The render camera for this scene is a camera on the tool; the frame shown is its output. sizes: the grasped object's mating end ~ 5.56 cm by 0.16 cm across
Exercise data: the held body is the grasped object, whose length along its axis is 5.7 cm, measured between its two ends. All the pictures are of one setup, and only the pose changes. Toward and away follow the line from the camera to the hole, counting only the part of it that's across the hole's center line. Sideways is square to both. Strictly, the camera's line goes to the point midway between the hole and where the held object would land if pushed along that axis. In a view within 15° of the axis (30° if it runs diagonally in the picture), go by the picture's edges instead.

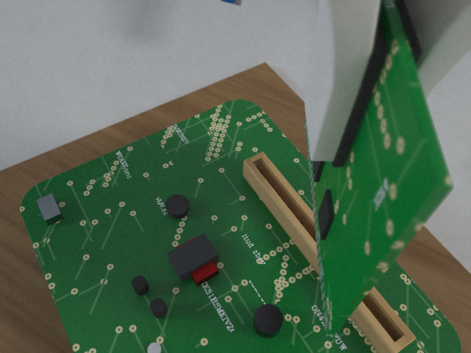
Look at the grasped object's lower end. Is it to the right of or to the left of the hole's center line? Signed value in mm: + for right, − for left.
-2.6
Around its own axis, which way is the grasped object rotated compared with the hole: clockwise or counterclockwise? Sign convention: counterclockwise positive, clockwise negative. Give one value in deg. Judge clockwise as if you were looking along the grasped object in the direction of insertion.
-33
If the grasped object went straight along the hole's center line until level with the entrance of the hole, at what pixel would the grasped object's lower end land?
(310, 231)

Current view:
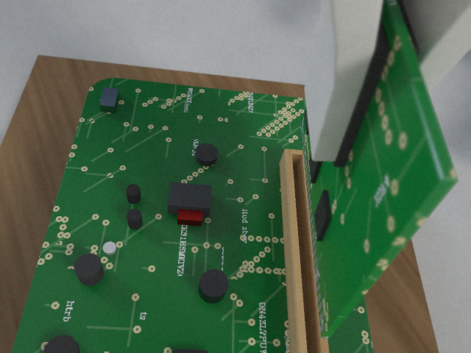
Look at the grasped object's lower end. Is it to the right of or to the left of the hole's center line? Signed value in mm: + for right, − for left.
-2.4
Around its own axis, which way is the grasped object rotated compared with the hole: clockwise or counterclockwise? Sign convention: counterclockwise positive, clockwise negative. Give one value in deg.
0
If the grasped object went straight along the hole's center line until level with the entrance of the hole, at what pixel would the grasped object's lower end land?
(304, 229)

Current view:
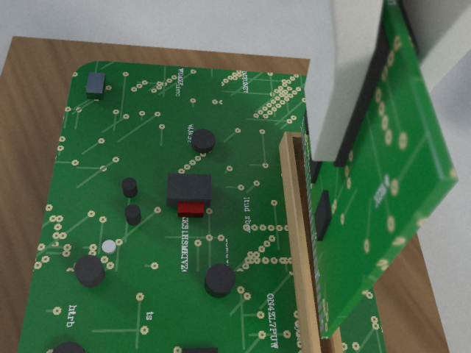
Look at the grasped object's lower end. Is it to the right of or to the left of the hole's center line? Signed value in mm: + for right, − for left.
-0.1
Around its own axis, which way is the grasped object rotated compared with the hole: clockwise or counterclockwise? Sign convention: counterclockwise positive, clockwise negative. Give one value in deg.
-4
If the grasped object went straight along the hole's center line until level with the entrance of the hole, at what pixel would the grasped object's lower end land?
(309, 220)

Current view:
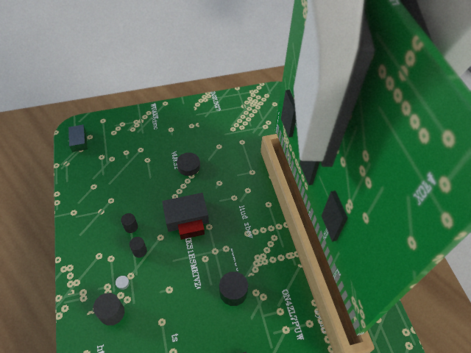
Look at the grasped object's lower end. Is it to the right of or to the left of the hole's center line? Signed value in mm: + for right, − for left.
0.0
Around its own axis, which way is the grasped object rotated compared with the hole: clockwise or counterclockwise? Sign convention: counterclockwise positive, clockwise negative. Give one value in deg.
0
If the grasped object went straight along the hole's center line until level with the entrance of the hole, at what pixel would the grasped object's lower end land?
(309, 225)

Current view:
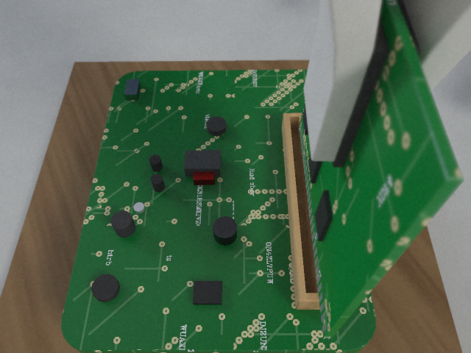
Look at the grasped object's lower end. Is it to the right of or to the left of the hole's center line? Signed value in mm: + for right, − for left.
4.0
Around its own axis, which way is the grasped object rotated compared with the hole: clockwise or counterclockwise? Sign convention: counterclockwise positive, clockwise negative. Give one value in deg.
0
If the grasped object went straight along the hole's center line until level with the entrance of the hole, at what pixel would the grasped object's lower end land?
(305, 239)

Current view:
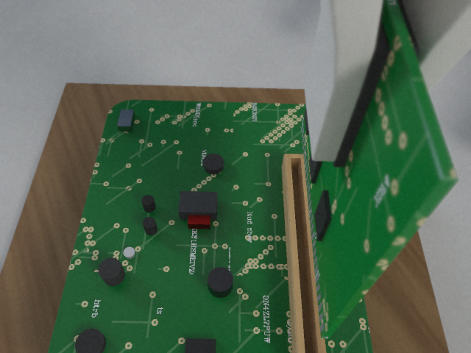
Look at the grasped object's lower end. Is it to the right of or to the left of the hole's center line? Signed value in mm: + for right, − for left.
0.0
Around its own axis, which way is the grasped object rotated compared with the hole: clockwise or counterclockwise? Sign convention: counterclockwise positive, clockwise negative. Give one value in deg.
0
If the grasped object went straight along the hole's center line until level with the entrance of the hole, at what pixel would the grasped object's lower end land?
(302, 244)

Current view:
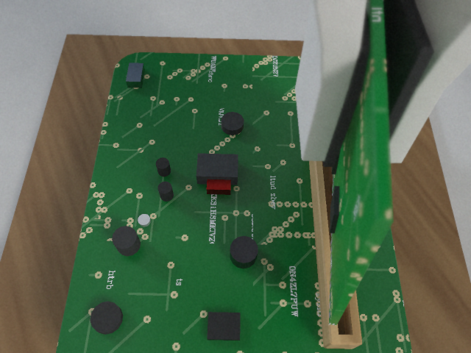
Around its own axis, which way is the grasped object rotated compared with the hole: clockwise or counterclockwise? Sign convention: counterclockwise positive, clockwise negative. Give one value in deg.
-7
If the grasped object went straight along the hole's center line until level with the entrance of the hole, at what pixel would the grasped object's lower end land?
(333, 208)

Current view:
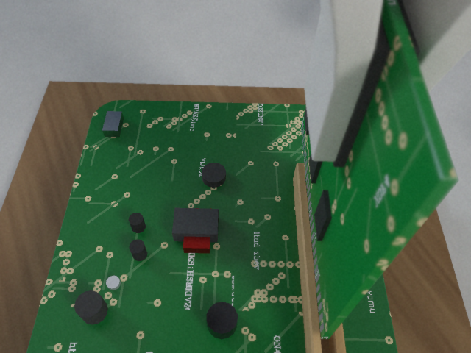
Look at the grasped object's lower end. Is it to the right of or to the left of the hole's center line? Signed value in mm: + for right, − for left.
-6.6
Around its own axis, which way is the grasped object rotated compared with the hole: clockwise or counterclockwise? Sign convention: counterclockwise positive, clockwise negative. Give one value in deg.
0
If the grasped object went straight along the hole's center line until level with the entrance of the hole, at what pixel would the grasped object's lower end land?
(311, 219)
